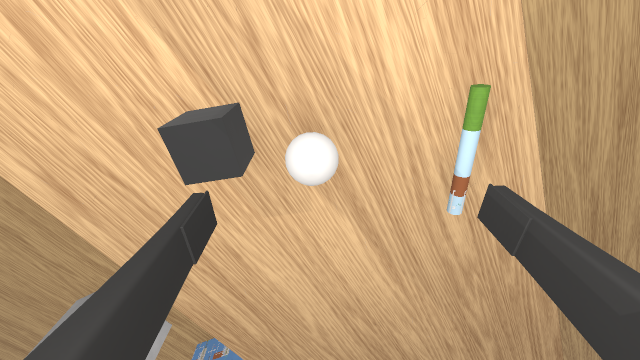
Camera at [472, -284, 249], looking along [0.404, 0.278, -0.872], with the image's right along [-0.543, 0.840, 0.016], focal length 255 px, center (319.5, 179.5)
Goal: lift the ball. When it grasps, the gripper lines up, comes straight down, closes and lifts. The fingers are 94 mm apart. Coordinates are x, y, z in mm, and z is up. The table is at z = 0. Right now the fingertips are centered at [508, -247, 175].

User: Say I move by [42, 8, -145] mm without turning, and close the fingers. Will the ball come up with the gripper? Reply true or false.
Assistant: true
